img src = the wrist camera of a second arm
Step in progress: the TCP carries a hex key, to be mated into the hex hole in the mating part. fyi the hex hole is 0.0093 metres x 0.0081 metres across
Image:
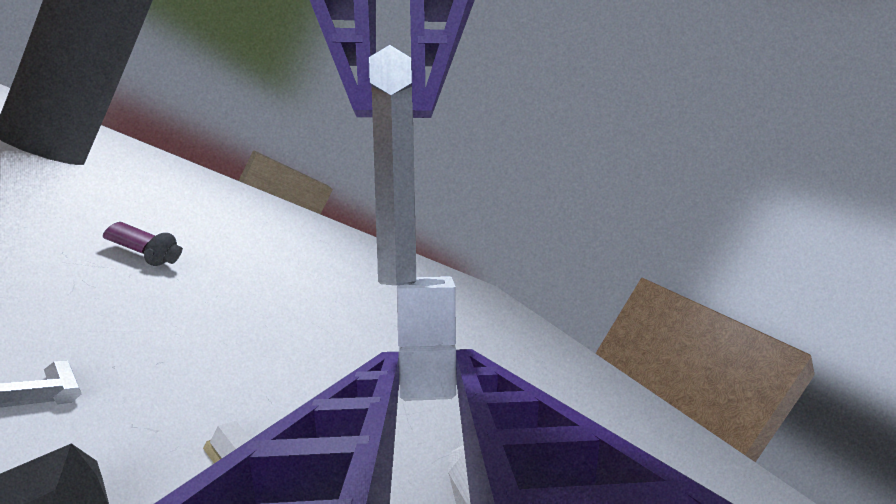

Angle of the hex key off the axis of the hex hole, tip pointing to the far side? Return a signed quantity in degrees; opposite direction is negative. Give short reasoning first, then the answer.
If it were straight, the hex key would be seen about 80° from end-on
It's seen about 80° from end-on
Its tail end leans 80 - 80 = 0°
So: 0
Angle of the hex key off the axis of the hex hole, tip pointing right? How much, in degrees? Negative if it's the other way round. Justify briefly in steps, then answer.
Tip at (397,282)
30 mm back along its center line: (394,138)
If it were straight, that would be at (394,138)
The difference has a component of 0.0 px right
At about 4.91 px/mm, that's 0.0 / 4.91 = 0.0 mm
Its tail end leans asin(0.0 / 30) = 0° that way
So: 0
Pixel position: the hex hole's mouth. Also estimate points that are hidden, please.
(426,282)
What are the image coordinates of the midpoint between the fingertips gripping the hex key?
(393,114)
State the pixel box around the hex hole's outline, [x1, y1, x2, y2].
[406, 278, 445, 285]
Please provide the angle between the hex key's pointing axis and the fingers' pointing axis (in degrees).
6°
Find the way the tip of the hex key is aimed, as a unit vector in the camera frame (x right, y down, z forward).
[0.01, 0.99, 0.11]
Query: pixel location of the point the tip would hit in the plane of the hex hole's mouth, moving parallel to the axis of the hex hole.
(397,282)
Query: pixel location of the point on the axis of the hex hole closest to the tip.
(426,281)
